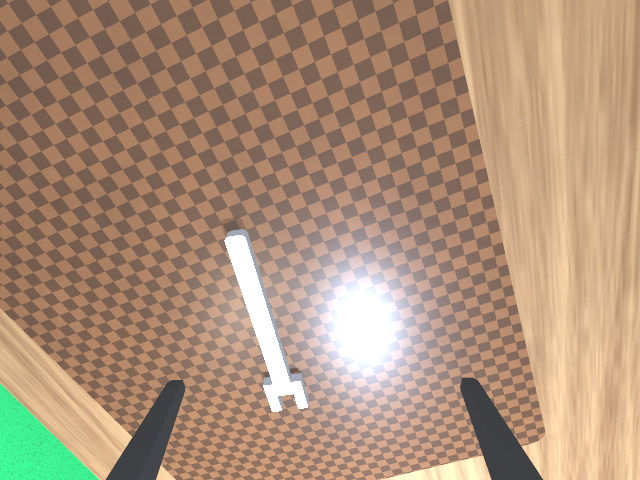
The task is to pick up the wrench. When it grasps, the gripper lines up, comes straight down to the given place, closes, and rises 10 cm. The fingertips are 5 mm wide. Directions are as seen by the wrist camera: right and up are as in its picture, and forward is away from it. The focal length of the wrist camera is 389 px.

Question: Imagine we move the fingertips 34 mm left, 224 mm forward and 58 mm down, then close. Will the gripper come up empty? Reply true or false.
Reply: false

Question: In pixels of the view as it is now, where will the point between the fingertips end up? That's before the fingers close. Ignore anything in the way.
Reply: [281, 354]

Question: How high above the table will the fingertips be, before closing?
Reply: 5 mm

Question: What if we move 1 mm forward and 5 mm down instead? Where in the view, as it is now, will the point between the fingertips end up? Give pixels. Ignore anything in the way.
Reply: [322, 398]

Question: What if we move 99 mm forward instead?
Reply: [321, 314]

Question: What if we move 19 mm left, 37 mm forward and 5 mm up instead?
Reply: [271, 333]
